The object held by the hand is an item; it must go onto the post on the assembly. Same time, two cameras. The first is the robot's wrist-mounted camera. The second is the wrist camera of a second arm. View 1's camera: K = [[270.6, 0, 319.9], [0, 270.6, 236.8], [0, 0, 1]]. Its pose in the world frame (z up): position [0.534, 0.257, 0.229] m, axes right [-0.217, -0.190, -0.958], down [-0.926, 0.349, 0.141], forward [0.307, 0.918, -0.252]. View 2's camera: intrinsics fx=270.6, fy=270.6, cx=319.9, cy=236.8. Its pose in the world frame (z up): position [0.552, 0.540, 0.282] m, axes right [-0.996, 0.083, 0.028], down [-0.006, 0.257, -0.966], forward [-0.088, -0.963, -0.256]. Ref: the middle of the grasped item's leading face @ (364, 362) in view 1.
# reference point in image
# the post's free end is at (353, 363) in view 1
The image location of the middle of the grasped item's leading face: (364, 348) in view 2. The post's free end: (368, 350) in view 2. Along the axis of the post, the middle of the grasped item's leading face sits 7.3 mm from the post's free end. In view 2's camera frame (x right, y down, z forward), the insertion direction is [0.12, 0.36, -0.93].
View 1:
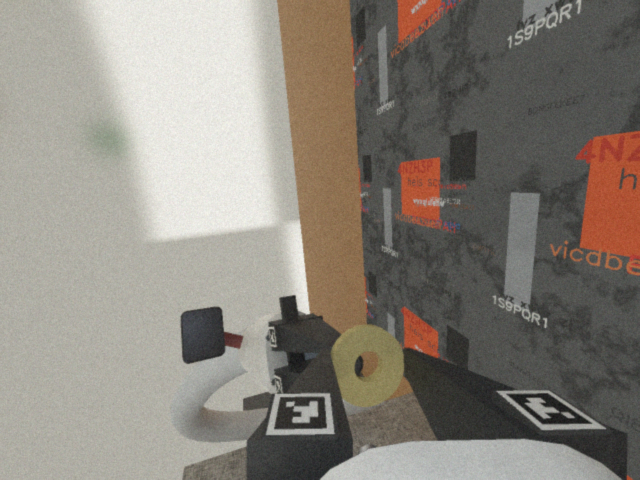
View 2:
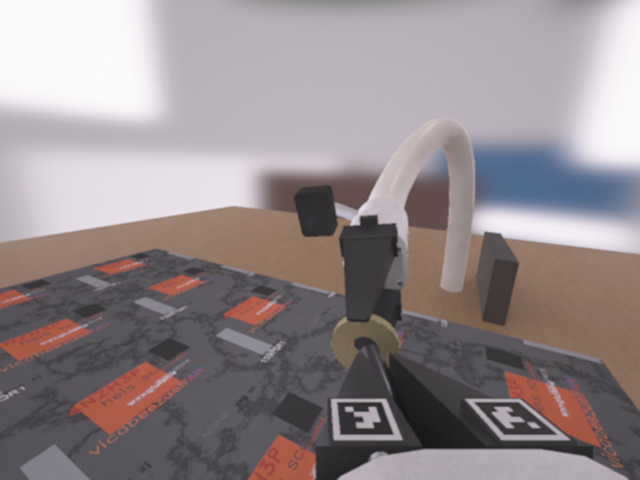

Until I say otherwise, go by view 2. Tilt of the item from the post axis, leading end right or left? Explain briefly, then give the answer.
Leading end at (364, 348)
10 mm back along its center line: (365, 337)
If it were straight, that would be at (360, 336)
The difference has a component of 4.8 px right
At about 1.62 px/mm, that's 4.8 / 1.62 = 3.0 mm
Its tail end leans asin(3.0 / 10) = 17° that way, so its leading end points left
Final answer: Left
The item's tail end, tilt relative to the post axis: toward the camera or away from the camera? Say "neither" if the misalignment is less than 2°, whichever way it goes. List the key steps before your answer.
Leading end at (364, 348)
10 mm back along its center line: (365, 337)
If it were straight, that would be at (360, 336)
The difference has a component of 2.3 px away from the camera
At about 1.26 px/mm, that's 2.3 / 1.26 = 1.8 mm
Its tail end leans asin(1.8 / 10) = 10° that way, so its leading end points toward the camera
Final answer: Away
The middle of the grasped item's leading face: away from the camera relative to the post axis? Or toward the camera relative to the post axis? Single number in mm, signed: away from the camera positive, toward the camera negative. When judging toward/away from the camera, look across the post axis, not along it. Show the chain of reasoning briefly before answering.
Leading end at (364, 348), post at (368, 350)
Gap along the axis ≈ 7.3 mm
Pushed straight on, it lands at (368, 357)
Its miss has a component of 6.2 px away from the camera
Scale that way ≈ 1.36 px/mm
Offset = 6.2 / 1.36 = 4.6 mm
Final answer: 4.6
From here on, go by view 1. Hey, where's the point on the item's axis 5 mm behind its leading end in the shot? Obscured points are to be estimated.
(368, 366)
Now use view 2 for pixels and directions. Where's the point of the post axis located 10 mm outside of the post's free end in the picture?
(363, 338)
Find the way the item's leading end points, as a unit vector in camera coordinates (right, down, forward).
[-0.23, 0.28, -0.93]
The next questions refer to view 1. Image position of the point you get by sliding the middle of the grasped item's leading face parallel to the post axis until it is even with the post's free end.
(361, 361)
